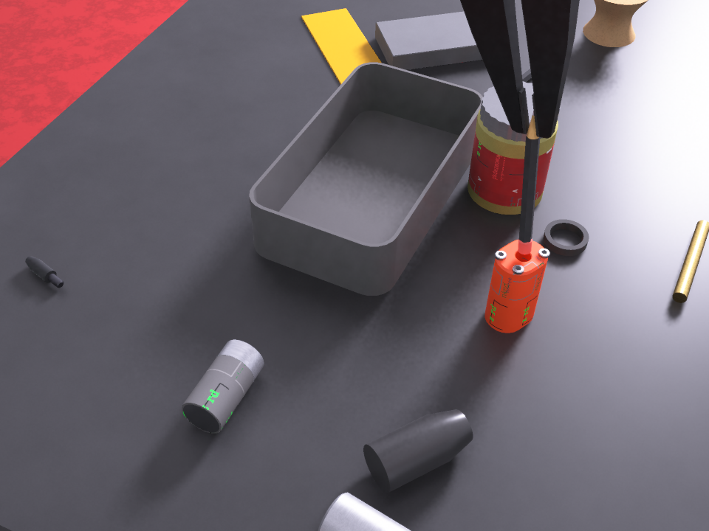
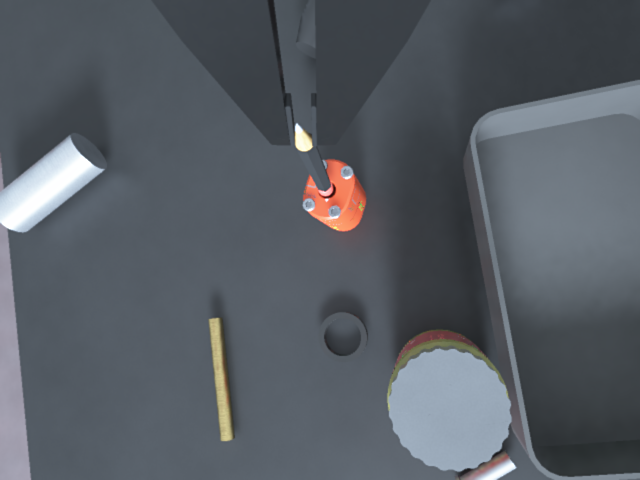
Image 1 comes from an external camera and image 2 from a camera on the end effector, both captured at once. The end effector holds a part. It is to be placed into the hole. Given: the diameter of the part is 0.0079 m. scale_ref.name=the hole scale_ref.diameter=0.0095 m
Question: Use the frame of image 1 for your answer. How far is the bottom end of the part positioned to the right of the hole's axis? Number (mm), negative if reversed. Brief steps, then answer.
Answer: Leading end at (524, 251), hole at (523, 255)
Gap along the axis ≈ 3.5 mm
Pushed straight in, it lands at (523, 255)
Its miss has a component of 0.2 px right
Scale that way ≈ 1.7 px/mm
Offset = 0.2 / 1.7 = 0.1 mm
So: +0.1

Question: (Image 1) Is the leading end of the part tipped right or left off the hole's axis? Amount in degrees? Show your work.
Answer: Leading end at (524, 251)
50 mm back along its center line: (529, 184)
If it were straight, that would be at (538, 188)
The difference has a component of 9.5 px left
At about 1.83 px/mm, that's 9.5 / 1.83 = 5.2 mm
Its rear end leans asin(5.2 / 50) = 6° that way, so its leading end points right
So: Right, 6°

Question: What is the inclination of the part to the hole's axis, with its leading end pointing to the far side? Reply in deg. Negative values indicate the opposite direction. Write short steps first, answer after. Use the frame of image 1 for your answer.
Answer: Leading end at (524, 251)
50 mm back along its center line: (529, 184)
If it were straight, that would be at (538, 188)
The difference has a component of 2.0 px to the far side
At about 1.17 px/mm, that's 2.0 / 1.17 = 1.7 mm
Its rear end leans asin(1.7 / 50) = 2° that way, so its leading end points to the near side
So: -2

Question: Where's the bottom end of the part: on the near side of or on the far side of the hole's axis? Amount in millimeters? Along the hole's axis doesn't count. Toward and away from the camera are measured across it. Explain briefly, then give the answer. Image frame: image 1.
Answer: Image 1: leading end at (524, 251), hole at (523, 255)
Image 2: leading end at (325, 188), hole at (327, 189)
Let g be the gap along the axis, d the offset away from image 1's camera, and s the offset to the right in image 1
s ≈ 0.1 mm
In image 1 it looks 2.7 mm out along the axis: 0.71 g + 0.7 d = 2.7
In image 2 it looks 0.8 mm out along the axis: 0.28 g - 0.87 d + 0.42 s = 0.8
Solving: g = 3.5 mm, d = 0.3 mm
So: Far side, 0.3 mm
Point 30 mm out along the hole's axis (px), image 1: (531, 219)
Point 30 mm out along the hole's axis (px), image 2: (314, 177)
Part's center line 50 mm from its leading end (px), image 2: (315, 165)
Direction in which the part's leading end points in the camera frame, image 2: [0.10, 0.09, 0.99]
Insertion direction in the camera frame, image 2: [0.21, 0.09, 0.97]
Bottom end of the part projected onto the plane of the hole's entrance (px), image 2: (327, 190)

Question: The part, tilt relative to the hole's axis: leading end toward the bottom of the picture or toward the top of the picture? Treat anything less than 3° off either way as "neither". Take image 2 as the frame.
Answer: neither
